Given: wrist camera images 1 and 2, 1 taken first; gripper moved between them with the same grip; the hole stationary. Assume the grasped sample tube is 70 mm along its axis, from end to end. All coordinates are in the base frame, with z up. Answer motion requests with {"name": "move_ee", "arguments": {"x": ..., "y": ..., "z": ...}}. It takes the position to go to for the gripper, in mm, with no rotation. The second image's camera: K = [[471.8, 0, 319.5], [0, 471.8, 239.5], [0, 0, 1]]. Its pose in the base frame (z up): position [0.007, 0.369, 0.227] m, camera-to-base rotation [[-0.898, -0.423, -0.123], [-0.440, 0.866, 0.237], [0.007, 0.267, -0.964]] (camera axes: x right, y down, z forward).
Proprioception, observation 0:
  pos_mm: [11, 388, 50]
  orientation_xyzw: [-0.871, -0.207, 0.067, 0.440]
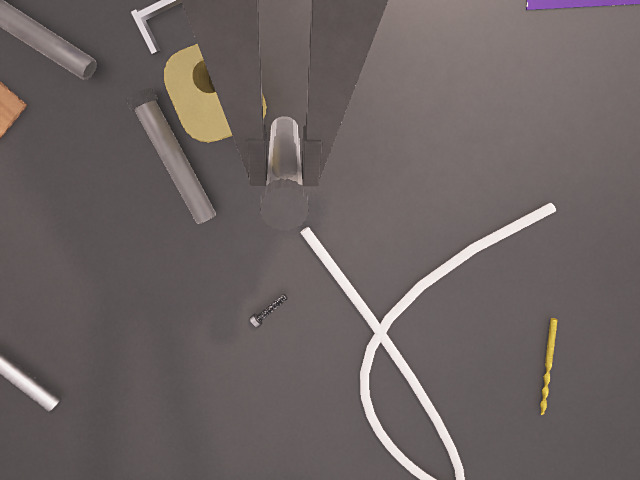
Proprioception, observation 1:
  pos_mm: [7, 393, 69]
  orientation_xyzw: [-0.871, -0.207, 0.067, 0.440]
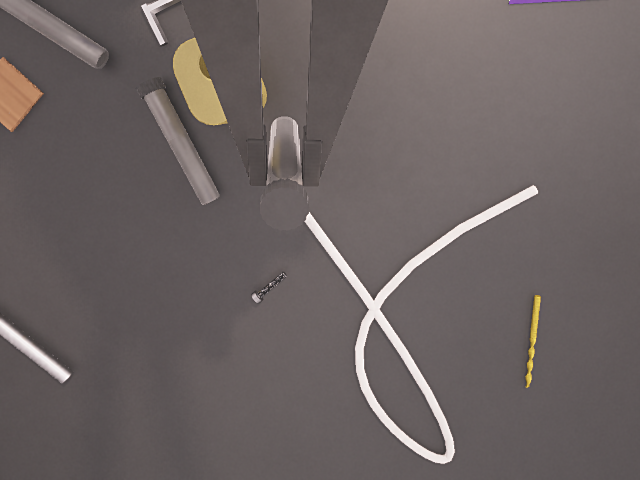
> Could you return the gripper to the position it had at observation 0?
{"name": "move_ee", "arguments": {"x": 11, "y": 388, "z": 50}}
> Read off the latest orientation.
[-0.871, -0.207, 0.067, 0.440]
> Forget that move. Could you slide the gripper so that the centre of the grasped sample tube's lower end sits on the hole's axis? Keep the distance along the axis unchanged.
{"name": "move_ee", "arguments": {"x": 48, "y": 383, "z": 69}}
